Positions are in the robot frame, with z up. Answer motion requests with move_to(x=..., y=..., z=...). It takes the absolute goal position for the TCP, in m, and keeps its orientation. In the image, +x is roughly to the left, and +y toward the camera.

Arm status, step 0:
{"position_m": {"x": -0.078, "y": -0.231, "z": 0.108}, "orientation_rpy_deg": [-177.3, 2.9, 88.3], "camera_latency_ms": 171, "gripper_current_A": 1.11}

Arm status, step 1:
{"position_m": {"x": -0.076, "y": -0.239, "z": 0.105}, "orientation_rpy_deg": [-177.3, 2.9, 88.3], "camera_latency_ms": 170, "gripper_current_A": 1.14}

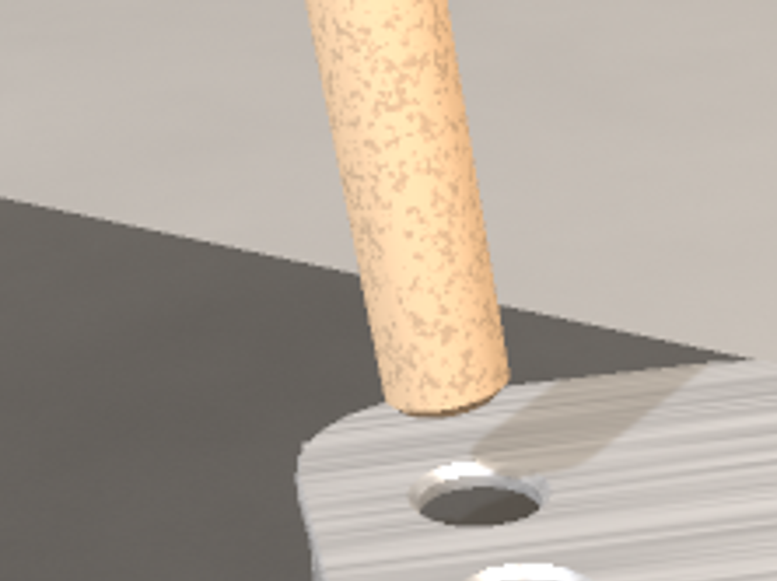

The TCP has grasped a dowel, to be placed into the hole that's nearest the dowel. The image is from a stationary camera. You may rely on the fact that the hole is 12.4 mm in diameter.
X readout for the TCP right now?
-0.076 m
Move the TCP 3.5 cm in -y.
move_to(x=-0.076, y=-0.274, z=0.105)
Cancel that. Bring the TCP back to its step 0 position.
move_to(x=-0.078, y=-0.231, z=0.108)
